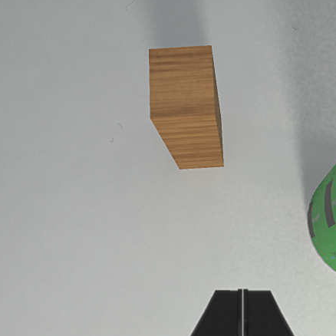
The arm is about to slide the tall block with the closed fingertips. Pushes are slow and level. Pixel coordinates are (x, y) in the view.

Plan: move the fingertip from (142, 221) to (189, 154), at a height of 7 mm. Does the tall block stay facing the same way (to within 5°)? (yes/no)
yes
